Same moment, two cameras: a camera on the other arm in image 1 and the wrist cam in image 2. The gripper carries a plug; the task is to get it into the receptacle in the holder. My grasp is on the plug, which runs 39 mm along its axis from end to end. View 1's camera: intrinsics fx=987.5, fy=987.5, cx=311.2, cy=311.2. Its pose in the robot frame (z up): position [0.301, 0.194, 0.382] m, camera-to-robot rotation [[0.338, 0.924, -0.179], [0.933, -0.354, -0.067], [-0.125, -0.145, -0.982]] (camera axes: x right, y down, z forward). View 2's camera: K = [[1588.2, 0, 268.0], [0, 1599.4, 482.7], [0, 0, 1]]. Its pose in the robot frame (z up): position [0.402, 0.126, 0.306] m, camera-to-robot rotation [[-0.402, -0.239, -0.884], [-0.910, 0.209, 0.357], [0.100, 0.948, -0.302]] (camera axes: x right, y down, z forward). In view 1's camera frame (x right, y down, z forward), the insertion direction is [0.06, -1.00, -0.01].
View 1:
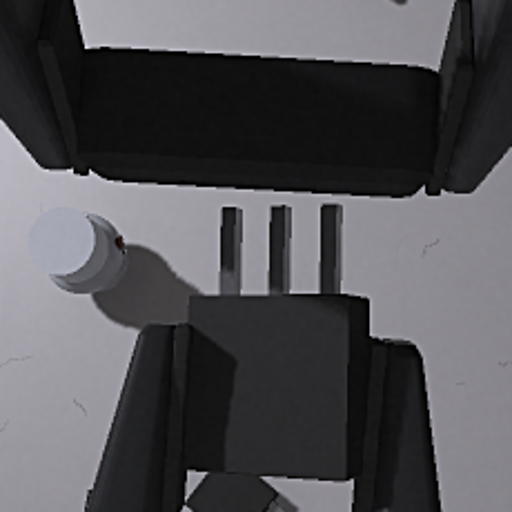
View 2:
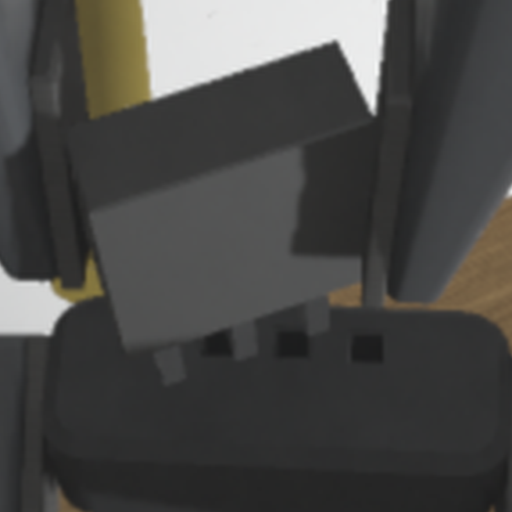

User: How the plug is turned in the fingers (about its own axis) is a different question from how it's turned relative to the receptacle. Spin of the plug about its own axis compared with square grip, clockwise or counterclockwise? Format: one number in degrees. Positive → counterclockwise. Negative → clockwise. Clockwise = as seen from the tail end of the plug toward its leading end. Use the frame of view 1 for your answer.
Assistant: 23
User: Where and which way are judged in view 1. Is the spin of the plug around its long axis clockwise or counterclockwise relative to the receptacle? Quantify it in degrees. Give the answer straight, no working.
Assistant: Counterclockwise, 23°
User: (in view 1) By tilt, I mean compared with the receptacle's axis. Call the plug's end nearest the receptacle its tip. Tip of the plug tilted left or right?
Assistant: Left
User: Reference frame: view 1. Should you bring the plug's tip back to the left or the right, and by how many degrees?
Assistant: The right, 2°
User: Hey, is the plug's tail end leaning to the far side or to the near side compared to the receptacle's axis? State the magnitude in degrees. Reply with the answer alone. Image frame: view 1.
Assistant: Near side, 3°
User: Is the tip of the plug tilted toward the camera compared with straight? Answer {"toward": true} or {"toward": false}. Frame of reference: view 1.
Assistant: {"toward": false}
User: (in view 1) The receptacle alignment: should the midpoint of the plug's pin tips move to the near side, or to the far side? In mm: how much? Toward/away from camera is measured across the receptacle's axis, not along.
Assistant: Far side, 3 mm
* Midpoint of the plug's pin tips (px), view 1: x=281, y=206
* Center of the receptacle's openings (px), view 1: x=248, y=186
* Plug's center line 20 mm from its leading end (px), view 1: x=278, y=342
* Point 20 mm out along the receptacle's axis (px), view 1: x=240, y=319
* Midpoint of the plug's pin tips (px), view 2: x=243, y=348
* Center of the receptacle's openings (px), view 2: x=293, y=342
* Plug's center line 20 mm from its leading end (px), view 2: x=230, y=246
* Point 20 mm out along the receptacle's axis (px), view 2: x=294, y=235
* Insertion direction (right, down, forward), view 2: [0.01, 0.44, 0.90]
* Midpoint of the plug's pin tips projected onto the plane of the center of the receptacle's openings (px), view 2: x=244, y=362
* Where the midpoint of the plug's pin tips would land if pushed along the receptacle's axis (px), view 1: x=282, y=185
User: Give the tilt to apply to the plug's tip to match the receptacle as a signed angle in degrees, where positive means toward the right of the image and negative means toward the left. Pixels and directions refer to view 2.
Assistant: -2°
